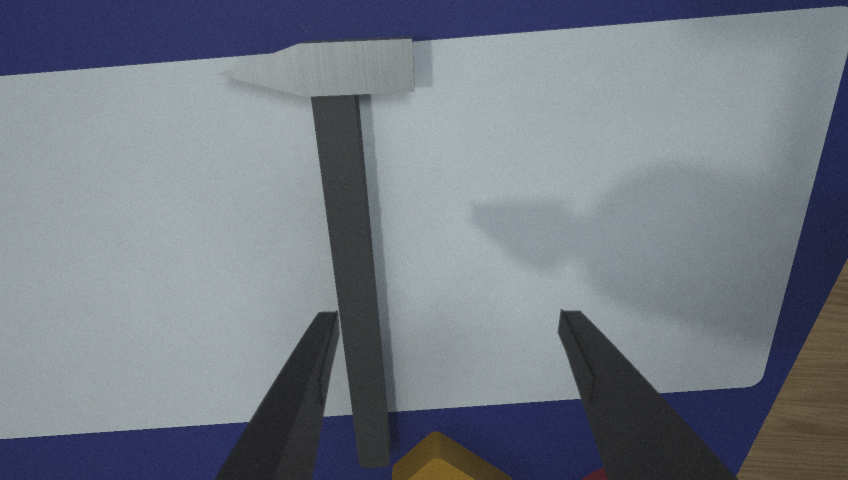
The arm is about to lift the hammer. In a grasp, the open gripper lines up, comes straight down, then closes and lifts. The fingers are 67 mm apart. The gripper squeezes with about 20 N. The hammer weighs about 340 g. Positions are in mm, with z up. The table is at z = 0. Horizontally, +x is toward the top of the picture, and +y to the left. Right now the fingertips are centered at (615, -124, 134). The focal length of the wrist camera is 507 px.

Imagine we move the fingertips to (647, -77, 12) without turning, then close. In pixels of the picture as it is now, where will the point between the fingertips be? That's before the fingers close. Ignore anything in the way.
(342, 127)

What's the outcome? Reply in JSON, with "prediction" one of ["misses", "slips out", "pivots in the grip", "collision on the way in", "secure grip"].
{"prediction": "secure grip"}

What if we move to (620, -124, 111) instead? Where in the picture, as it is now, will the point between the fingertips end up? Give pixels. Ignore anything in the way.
(445, 270)

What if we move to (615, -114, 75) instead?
(417, 239)
